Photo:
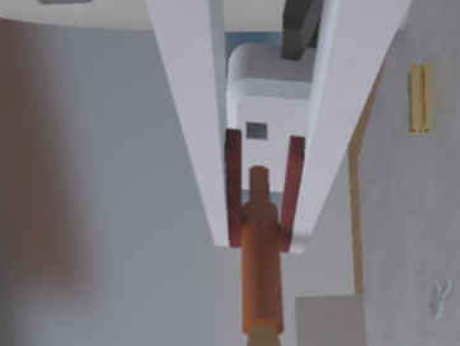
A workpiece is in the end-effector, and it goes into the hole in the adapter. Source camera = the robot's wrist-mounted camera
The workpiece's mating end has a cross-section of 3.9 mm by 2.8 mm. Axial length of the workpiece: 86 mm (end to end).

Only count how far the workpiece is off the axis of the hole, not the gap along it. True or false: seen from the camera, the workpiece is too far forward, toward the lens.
False

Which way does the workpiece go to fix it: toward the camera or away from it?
Toward the camera, 1.2 mm.

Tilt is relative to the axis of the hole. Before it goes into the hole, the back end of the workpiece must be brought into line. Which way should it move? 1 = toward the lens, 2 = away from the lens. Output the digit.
1

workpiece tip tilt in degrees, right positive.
-2.1
